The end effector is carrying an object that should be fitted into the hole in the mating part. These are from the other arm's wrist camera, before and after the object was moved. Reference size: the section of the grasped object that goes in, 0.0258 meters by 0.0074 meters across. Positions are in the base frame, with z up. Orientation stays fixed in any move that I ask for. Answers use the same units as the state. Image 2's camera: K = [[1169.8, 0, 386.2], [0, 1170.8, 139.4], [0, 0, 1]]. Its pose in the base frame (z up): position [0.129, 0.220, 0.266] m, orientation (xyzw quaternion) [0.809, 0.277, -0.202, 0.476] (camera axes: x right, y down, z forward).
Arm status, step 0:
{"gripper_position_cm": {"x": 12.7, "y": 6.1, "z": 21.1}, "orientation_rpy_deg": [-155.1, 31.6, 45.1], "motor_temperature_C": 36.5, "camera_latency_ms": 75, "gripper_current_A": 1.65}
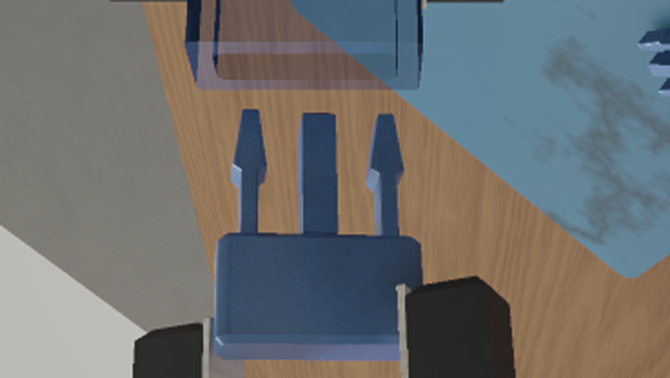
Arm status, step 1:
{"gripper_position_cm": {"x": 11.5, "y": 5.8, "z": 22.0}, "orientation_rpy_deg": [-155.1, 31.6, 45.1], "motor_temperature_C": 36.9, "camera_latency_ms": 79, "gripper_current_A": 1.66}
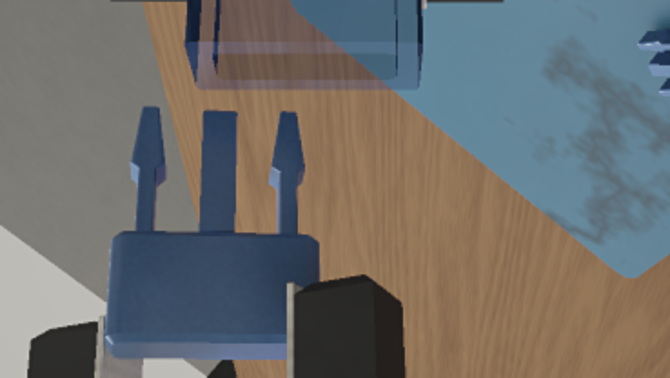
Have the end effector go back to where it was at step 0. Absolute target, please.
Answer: {"x": 12.7, "y": 6.1, "z": 21.1}

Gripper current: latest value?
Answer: 1.66 A
